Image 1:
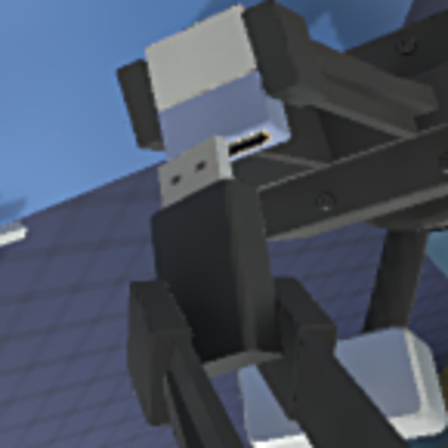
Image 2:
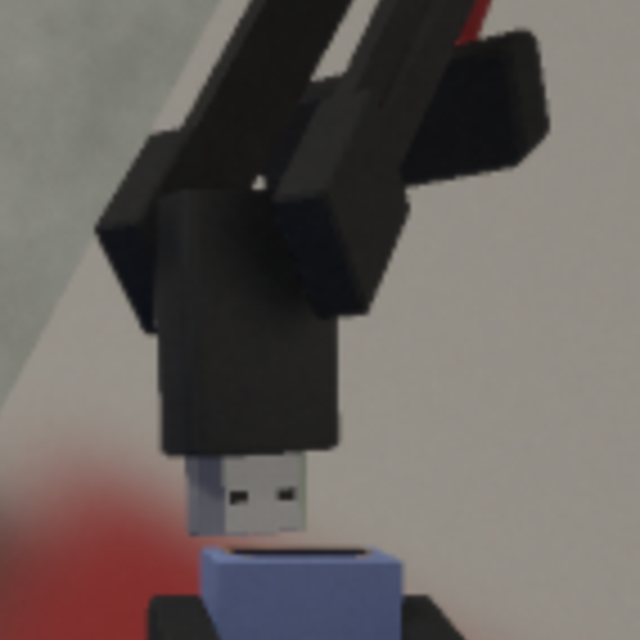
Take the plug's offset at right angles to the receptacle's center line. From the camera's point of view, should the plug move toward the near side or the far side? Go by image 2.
Toward the near side.
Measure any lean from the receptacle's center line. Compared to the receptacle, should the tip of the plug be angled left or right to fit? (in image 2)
Left.
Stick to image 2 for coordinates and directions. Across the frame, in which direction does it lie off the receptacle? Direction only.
left
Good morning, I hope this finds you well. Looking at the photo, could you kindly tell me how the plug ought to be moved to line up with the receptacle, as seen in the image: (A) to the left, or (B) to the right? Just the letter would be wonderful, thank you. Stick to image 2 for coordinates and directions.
B
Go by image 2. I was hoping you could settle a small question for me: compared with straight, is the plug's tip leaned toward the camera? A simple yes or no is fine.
Yes
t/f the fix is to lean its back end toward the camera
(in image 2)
true
